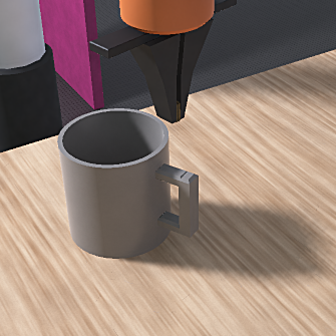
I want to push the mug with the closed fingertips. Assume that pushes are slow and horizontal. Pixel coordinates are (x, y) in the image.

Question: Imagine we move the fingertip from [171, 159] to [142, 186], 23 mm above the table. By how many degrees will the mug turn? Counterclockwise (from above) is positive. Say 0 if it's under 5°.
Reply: 0
